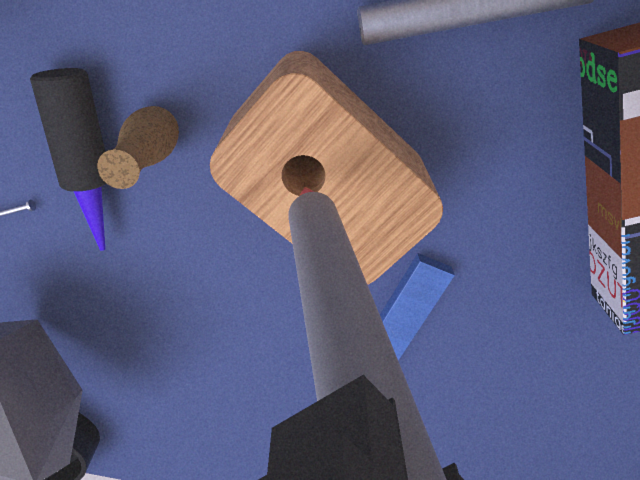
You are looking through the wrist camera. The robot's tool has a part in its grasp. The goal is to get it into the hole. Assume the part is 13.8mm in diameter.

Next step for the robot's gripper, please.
Swing the part's tail end 6° to the left and 5° away from the viewer, pivoting on its leading end. Shift the part 1.0 mm to the left and 1.2 mm toward the viewer. Then guide it straight in.
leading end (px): (305, 189)
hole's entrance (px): (303, 176)
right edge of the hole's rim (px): (325, 177)
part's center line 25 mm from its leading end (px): (313, 216)
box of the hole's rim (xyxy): [281, 155, 325, 196]
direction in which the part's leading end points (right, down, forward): [-0.11, -0.39, 0.92]
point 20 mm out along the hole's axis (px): (301, 200)
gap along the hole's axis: 8.0 mm
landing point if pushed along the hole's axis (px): (306, 179)
